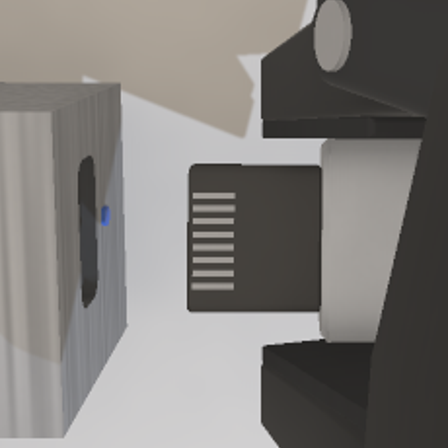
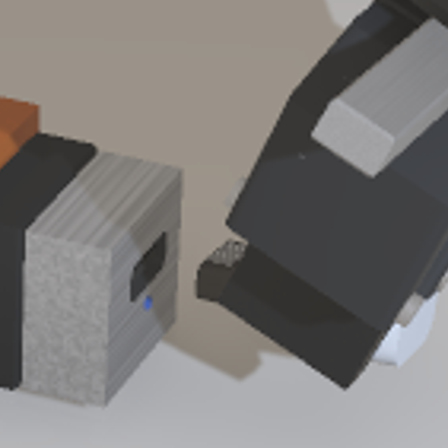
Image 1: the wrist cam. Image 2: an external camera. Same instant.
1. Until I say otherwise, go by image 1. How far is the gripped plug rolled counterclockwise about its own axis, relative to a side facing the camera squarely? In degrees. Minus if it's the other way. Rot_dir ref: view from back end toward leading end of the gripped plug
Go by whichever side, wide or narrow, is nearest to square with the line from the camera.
7

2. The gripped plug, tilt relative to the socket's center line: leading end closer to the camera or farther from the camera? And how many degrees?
Closer, 1°

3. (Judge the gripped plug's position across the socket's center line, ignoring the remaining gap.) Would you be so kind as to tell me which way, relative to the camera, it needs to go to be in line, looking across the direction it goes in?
Away from the camera

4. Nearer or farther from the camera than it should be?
nearer

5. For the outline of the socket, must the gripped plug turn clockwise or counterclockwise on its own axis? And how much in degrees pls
Counterclockwise, 9°

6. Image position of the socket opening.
(88, 231)

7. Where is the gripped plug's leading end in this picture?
(190, 237)

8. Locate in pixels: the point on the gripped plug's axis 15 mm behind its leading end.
(359, 237)

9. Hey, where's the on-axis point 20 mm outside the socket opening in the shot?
(309, 231)

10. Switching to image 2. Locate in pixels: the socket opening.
(148, 266)

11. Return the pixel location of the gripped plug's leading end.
(212, 268)

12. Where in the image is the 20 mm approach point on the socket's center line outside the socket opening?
(282, 297)

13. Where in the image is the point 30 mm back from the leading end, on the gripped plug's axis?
(415, 319)

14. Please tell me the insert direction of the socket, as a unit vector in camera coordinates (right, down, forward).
[-0.91, -0.23, 0.34]

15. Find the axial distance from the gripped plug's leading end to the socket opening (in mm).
9 mm

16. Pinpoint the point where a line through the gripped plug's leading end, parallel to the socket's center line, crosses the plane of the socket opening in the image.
(149, 254)

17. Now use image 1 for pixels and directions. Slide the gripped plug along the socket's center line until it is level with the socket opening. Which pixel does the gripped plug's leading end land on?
(82, 237)
